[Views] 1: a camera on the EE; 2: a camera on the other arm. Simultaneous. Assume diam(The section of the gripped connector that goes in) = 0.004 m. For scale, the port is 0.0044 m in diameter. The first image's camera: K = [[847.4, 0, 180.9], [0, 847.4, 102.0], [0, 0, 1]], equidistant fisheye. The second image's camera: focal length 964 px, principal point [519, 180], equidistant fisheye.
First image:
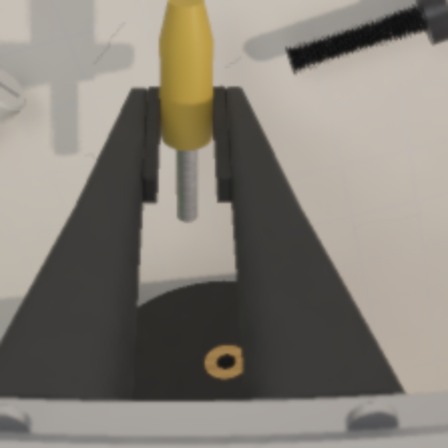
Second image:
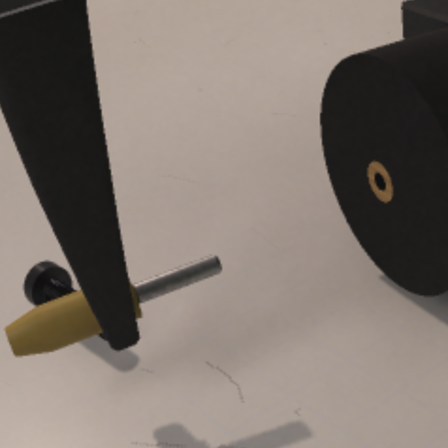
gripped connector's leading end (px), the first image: [187, 218]
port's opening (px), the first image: [226, 361]
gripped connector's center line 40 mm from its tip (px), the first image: [186, 21]
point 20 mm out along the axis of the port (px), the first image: [215, 300]
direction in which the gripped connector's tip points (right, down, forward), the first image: [0.01, 0.86, 0.50]
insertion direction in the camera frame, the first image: [0.14, 0.82, 0.55]
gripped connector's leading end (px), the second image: [219, 262]
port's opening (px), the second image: [380, 181]
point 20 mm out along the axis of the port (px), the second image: [300, 212]
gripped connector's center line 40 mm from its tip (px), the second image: [28, 335]
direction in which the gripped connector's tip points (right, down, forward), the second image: [0.82, -0.32, 0.47]
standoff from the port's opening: 40.8 mm
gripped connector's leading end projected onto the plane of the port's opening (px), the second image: [388, 194]
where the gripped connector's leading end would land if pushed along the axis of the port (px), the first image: [213, 355]
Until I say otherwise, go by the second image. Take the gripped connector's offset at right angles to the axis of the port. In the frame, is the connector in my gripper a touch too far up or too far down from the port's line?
down
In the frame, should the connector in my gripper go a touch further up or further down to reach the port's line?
up
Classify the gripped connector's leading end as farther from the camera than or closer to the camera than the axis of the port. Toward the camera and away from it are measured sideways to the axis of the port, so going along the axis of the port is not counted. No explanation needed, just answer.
closer
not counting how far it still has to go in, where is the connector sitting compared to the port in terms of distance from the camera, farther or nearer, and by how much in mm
nearer, 1.3 mm
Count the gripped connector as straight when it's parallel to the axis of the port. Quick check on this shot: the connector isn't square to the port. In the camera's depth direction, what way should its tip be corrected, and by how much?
Away from the camera, 8°
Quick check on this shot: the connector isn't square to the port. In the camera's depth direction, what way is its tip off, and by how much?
Toward the camera, 8°
